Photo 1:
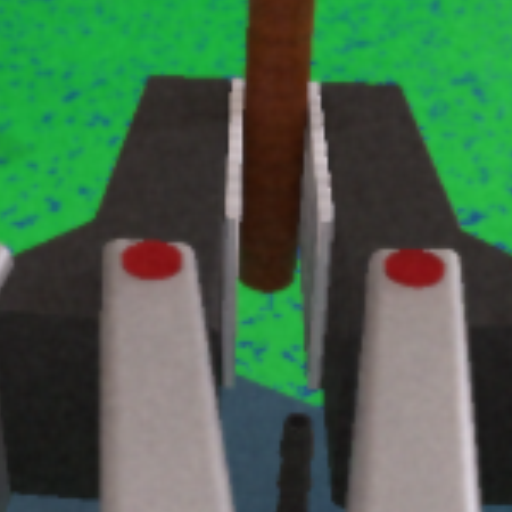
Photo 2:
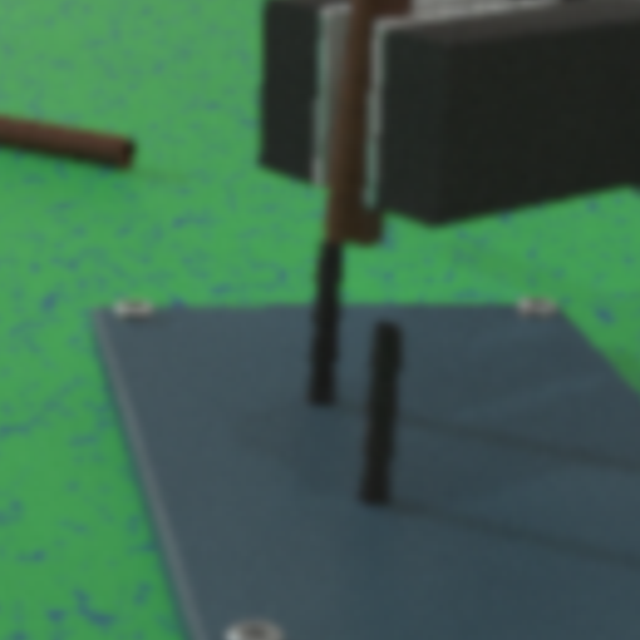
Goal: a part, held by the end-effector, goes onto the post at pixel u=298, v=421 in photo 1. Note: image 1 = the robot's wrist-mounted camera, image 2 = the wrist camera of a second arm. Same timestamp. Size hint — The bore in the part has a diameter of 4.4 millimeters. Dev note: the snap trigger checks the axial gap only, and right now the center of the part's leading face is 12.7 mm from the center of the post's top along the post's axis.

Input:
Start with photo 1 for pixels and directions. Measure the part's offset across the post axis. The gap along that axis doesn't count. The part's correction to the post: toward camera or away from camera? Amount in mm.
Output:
Toward camera, 10.3 mm.

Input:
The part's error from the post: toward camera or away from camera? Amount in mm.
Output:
Away from camera, 10.3 mm.

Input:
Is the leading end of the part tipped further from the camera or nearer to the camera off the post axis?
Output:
further

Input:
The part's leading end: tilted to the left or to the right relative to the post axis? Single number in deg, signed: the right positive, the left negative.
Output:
-0.4

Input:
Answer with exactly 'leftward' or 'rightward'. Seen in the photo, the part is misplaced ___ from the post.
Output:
leftward

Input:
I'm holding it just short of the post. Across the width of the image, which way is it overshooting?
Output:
To the left.

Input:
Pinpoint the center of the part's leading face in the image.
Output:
(266, 275)

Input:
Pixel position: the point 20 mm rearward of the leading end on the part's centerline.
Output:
(274, 128)

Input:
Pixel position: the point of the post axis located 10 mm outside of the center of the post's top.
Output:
(303, 353)

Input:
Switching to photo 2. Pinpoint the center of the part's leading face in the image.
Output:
(352, 239)

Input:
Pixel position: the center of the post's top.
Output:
(388, 325)

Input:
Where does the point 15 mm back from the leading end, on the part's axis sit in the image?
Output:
(370, 97)

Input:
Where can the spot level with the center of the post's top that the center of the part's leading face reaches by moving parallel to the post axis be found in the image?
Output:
(344, 354)

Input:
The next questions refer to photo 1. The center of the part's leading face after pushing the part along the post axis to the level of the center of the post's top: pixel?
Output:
(262, 361)
